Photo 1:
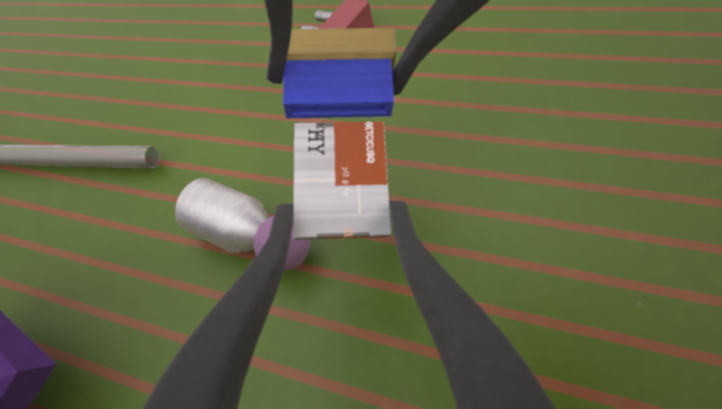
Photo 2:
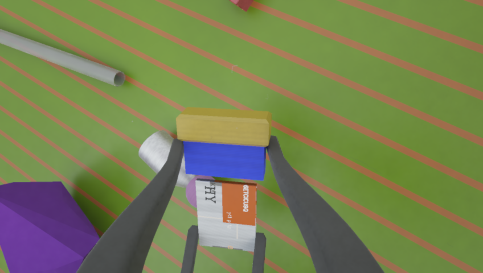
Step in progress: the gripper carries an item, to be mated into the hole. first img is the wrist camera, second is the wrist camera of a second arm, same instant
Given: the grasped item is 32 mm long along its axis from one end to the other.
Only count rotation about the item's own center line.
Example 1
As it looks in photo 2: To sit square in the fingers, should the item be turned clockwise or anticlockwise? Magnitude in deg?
0°
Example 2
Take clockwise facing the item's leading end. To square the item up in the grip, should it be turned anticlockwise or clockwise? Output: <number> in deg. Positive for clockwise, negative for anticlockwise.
0
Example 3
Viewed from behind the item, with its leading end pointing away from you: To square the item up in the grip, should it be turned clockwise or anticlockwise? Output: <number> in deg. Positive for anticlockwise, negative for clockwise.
0
